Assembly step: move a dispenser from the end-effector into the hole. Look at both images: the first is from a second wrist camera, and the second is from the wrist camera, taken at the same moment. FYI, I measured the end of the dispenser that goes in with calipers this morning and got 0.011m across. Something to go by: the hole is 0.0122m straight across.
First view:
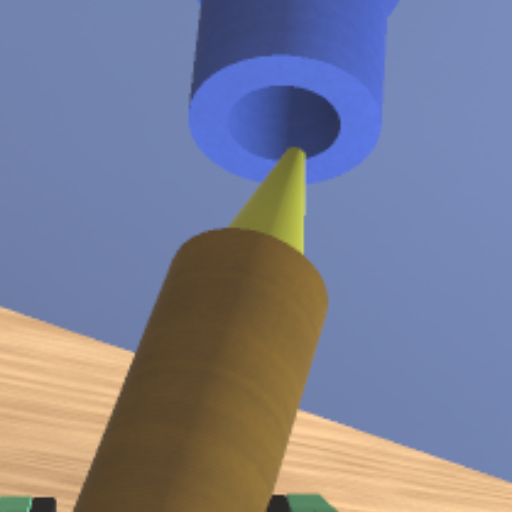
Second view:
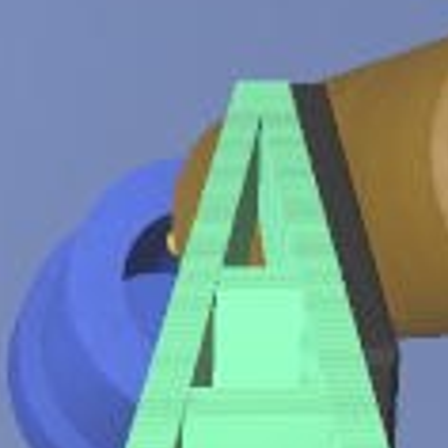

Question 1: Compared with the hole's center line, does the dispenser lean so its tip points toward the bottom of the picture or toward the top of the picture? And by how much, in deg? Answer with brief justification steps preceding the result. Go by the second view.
Tip at (180, 241)
30 mm back along its center line: (336, 210)
If it were straight, that would be at (254, 118)
The difference has a component of 82.9 px toward the bottom of the picture
At about 14.74 px/mm, that's 82.9 / 14.74 = 5.6 mm
Its rear end leans asin(5.6 / 30) = 11° that way, so its tip points toward the top of the picture
Final answer: 11 deg up
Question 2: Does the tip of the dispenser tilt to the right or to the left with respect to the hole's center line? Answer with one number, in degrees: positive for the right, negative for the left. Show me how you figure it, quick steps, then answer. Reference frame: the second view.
Tip at (180, 241)
30 mm back along its center line: (336, 210)
If it were straight, that would be at (254, 118)
The difference has a component of 82.9 px to the right
At about 14.76 px/mm, that's 82.9 / 14.76 = 5.6 mm
Its rear end leans asin(5.6 / 30) = 11° that way, so its tip points to the left
Final answer: -11
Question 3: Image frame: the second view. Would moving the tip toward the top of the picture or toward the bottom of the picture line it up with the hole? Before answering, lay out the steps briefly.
Tip at (180, 241), hole at (198, 284)
Gap along the axis ≈ 1.5 mm
Pushed straight in, it lands at (177, 246)
Its miss has a component of 36.6 px toward the top of the picture
Scale that way ≈ 12.55 px/mm
Offset = 36.6 / 12.55 = 2.9 mm
Final answer: Down
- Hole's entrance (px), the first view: (284, 124)
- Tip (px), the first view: (295, 155)
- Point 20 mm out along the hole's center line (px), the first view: (270, 284)
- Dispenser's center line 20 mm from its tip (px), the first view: (250, 284)
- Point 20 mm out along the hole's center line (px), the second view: (246, 212)
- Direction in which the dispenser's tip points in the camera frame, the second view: [-0.33, 0.31, 0.89]
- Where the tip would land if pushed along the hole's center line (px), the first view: (296, 144)
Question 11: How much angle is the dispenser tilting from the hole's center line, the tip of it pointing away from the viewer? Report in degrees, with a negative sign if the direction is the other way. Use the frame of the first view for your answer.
12
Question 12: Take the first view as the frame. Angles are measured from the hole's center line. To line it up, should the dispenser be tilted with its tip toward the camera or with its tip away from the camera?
Tilt it 12° with its tip toward the camera.
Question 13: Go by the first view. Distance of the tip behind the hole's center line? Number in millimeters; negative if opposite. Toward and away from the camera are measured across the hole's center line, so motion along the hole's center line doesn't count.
3.0
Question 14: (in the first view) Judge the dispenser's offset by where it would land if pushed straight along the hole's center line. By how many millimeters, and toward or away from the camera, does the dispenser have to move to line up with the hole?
3.0 mm toward the camera.
